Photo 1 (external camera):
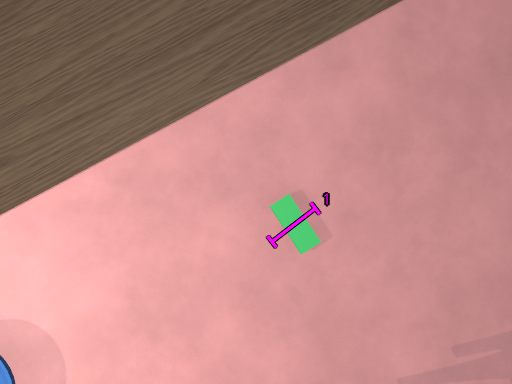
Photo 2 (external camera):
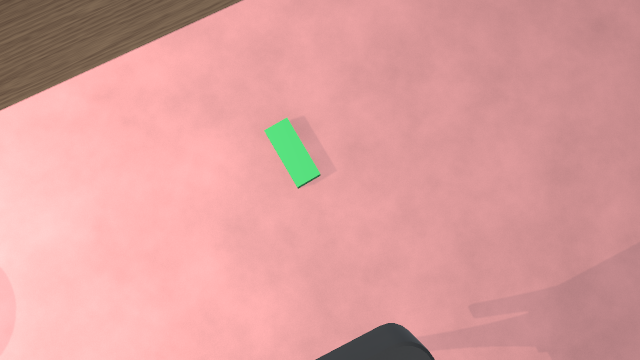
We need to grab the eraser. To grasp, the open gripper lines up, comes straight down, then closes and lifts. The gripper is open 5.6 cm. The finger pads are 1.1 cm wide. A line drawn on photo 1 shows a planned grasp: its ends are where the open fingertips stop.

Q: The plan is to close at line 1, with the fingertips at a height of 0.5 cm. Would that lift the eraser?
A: Yes
